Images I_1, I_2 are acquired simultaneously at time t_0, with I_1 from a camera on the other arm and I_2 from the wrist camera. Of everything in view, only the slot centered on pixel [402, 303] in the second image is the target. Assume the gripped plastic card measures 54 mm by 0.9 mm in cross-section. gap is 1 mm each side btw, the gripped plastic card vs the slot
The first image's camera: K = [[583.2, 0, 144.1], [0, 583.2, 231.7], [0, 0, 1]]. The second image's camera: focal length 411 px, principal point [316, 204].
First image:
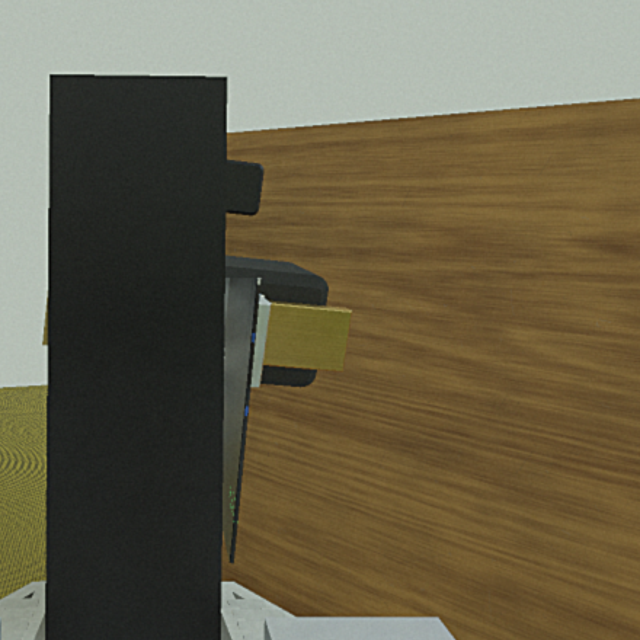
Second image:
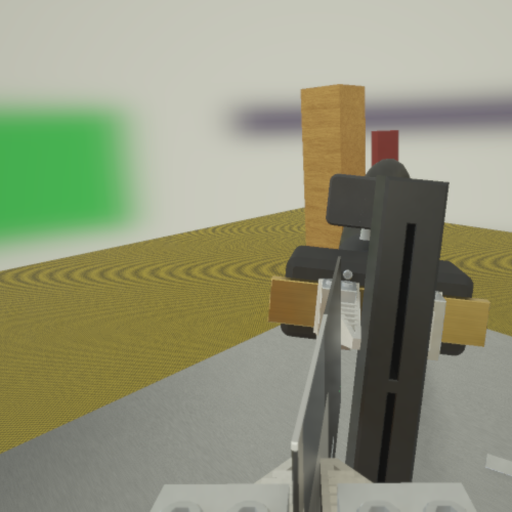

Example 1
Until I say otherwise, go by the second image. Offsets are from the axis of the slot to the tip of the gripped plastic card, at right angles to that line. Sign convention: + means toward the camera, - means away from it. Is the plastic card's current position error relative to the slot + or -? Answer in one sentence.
The error is -.

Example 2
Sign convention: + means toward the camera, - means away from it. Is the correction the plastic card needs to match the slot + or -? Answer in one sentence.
The correction is +.

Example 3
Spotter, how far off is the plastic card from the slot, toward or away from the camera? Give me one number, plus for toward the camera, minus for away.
-4.7 mm

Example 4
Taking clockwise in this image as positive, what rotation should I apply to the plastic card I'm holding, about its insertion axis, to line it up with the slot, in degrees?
+6°

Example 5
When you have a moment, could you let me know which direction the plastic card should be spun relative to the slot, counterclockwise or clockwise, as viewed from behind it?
Clockwise

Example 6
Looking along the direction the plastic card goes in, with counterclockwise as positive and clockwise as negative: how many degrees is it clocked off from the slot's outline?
6°

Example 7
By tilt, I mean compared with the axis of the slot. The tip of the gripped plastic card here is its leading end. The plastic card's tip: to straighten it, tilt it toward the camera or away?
Away, by 4°.

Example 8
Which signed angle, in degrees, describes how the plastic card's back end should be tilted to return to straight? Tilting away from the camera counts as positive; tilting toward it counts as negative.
-4°

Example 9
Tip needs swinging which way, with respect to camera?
Away from the camera.

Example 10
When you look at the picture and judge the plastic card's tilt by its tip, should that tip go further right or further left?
The tip should go further left.

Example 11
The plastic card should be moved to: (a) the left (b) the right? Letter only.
b

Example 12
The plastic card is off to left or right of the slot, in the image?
Left

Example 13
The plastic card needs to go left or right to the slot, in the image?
Right
